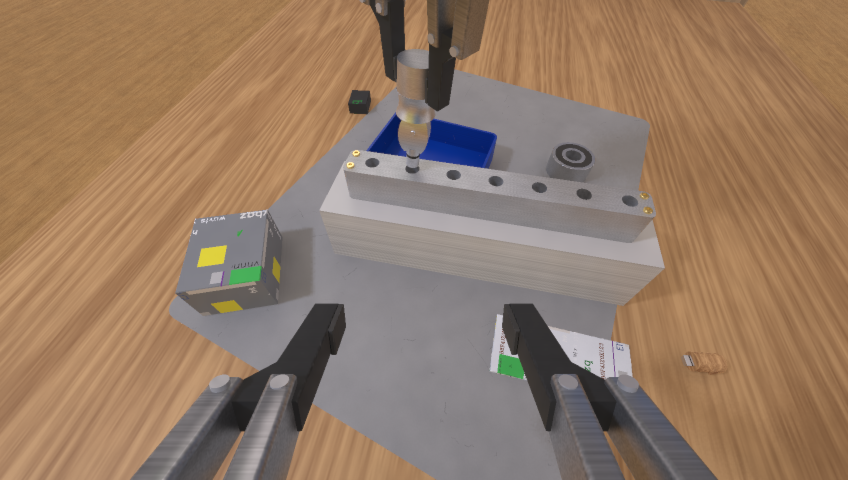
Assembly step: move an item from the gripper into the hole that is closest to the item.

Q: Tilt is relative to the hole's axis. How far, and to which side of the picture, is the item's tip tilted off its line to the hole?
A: 4° to the left
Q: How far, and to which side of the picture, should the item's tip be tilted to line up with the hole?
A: 4° to the right
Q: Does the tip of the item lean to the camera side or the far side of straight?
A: It leans to the camera side, by 2°.
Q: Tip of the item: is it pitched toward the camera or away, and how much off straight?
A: Toward, 2°
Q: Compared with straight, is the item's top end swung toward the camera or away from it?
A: The top end is swung away from the camera.
